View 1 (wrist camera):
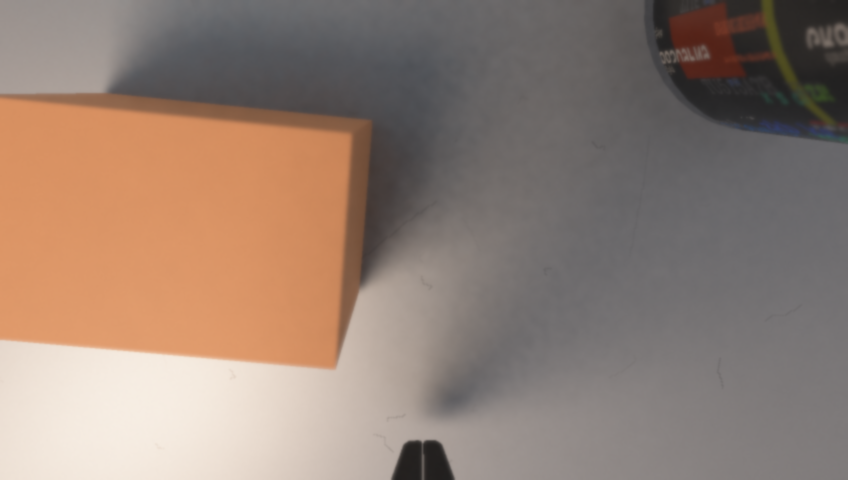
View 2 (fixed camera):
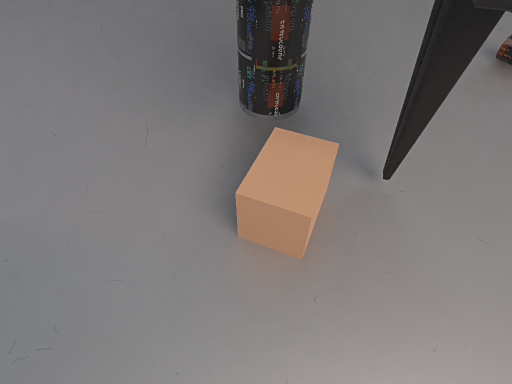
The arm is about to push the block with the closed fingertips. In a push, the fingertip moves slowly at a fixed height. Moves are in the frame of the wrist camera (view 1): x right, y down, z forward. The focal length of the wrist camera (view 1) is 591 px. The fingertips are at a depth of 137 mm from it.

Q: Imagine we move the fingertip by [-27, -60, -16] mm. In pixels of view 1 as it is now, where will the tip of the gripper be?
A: [293, 179]

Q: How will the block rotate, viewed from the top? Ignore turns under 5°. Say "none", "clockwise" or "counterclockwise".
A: counterclockwise

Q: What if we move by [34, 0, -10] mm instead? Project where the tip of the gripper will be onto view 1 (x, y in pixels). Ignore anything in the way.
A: [580, 463]

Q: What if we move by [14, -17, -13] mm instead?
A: [487, 385]
